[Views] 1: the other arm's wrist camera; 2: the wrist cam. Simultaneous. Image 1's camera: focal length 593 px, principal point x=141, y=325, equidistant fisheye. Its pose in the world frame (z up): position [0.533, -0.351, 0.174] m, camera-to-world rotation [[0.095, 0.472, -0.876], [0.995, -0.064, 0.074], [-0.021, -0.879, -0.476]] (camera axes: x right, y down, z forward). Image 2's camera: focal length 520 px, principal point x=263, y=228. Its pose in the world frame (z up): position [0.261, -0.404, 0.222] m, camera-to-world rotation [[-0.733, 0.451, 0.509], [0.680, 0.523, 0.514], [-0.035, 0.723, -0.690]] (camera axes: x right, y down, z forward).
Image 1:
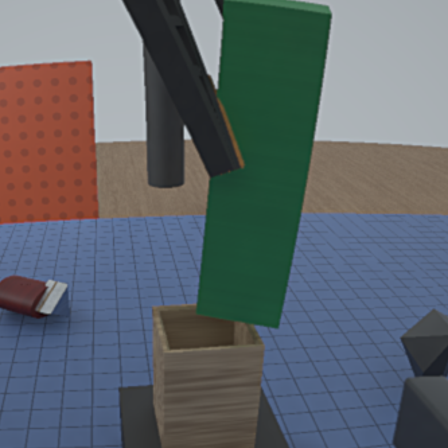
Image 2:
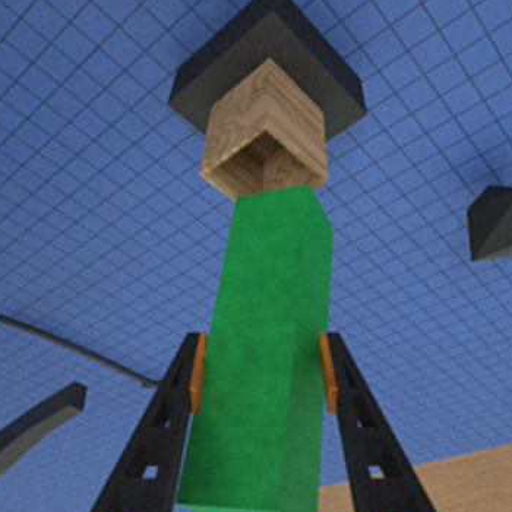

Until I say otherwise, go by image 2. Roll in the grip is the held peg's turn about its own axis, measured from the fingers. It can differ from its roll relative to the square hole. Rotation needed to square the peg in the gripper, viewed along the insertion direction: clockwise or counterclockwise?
Clockwise

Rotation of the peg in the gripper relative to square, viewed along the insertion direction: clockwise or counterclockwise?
Counterclockwise

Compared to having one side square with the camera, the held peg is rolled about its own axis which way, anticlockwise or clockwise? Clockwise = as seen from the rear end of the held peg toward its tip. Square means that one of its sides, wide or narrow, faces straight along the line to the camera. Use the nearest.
Anticlockwise

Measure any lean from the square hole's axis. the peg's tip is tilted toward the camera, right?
yes

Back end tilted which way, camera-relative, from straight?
Away from the camera.

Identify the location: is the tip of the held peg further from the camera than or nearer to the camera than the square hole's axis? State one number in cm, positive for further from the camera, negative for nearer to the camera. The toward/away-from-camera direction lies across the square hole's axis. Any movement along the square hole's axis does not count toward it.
0.94

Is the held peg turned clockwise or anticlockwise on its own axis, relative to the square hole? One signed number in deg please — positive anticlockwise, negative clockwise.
-20

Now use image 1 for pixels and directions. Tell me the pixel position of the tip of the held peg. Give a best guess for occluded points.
x=242, y=298

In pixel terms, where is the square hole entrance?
x=205, y=324

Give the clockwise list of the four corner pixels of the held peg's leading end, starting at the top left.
x=209, y=271, x=283, y=284, x=278, y=329, x=195, y=314

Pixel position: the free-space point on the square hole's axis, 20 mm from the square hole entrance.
x=207, y=272

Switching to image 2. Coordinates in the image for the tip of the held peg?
x=286, y=213

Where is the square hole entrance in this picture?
x=263, y=177

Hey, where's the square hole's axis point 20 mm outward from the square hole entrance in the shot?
x=261, y=215

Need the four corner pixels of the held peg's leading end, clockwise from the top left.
x=236, y=196, x=309, y=183, x=333, y=230, x=266, y=239

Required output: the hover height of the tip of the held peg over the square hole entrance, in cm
0.95

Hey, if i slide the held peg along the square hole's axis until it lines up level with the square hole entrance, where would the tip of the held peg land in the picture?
x=286, y=196

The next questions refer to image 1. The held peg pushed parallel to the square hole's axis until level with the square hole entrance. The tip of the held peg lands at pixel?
x=240, y=322
